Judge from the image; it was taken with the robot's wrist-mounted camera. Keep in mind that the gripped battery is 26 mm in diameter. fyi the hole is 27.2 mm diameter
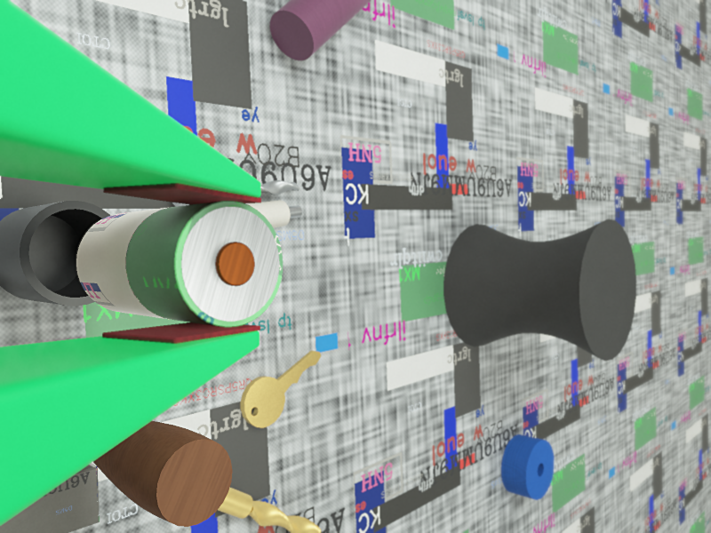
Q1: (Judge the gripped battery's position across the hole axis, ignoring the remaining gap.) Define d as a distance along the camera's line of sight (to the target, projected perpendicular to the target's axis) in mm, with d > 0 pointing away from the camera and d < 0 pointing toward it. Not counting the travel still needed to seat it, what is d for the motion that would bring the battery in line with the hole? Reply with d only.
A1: 1.6
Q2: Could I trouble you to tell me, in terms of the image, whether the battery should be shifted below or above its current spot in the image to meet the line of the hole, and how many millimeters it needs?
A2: Above, 2.8 mm
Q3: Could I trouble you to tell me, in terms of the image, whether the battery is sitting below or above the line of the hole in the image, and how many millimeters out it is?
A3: Below, 2.8 mm
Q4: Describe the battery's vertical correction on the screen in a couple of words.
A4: Move it up
